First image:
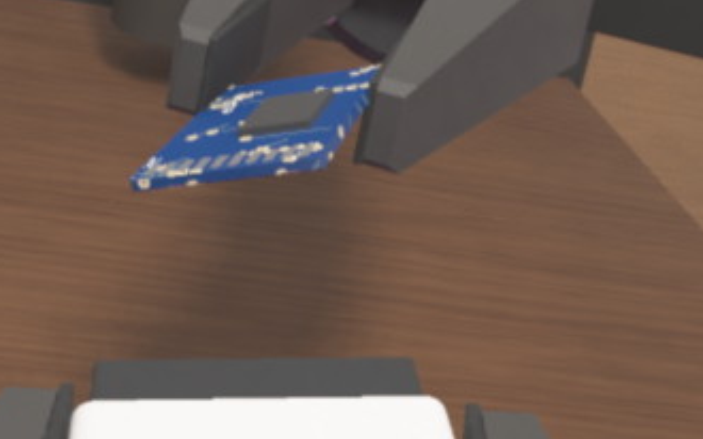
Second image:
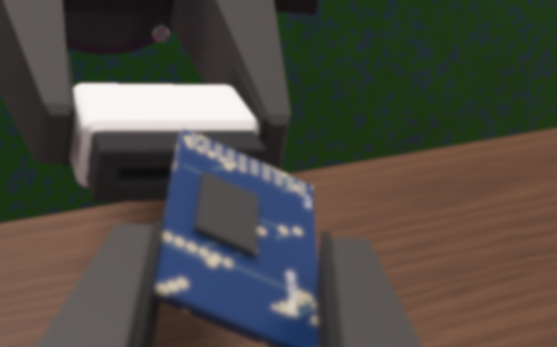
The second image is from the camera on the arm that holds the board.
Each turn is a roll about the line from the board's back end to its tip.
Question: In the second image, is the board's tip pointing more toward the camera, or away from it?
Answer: away
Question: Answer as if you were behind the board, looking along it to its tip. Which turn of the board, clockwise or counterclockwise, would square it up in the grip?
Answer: counterclockwise
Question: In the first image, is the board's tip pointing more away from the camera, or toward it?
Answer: toward
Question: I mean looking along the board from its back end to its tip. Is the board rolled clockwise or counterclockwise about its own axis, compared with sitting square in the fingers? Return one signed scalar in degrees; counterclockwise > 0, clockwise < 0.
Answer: -24
